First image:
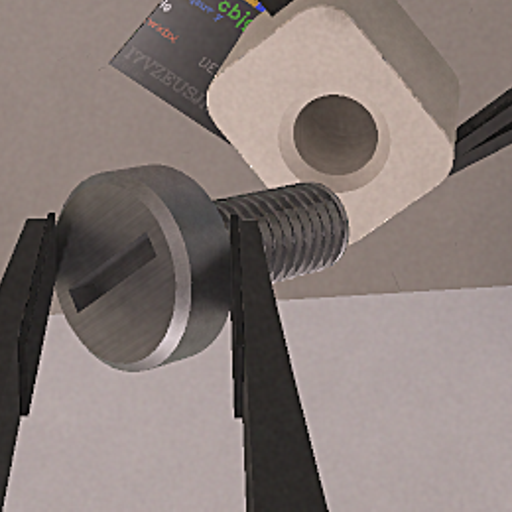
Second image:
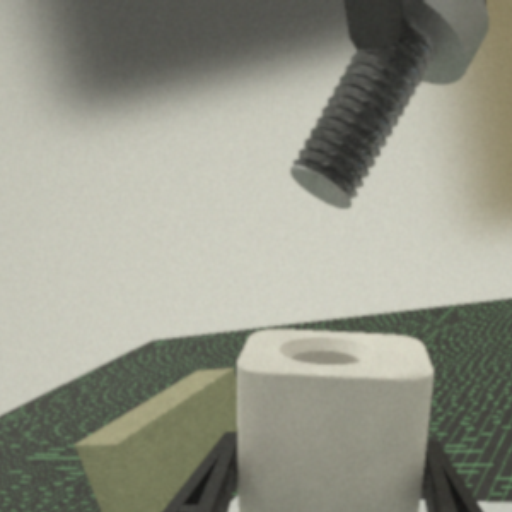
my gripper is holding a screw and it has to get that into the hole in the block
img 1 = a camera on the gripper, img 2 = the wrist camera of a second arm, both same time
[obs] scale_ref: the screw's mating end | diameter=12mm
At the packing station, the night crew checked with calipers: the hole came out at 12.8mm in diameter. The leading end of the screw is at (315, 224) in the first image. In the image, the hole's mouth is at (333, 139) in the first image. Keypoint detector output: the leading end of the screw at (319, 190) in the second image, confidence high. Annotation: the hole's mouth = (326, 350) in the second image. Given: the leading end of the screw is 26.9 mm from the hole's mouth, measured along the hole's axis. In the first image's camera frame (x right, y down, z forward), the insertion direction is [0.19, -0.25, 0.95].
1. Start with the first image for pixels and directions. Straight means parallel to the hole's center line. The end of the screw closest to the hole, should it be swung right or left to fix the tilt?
It should be swung left.

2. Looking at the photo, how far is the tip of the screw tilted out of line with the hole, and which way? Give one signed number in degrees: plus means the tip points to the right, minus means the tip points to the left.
33°

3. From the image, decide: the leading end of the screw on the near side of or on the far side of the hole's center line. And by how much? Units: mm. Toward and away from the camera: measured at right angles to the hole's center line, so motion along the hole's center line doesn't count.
Far side, 2.2 mm

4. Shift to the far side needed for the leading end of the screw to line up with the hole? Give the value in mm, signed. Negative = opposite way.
-2.2

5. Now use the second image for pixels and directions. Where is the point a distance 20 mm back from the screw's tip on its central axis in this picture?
(379, 83)

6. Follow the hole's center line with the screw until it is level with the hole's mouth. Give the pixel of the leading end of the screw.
(313, 348)

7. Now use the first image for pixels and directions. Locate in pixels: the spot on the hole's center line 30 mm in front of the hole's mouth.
(308, 216)

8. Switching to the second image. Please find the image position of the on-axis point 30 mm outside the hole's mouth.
(333, 171)

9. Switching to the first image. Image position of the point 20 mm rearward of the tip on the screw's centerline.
(212, 249)

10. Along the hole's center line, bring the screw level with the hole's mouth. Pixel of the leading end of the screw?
(337, 155)

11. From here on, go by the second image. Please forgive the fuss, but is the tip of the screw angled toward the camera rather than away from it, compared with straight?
Yes

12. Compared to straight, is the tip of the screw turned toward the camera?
Yes
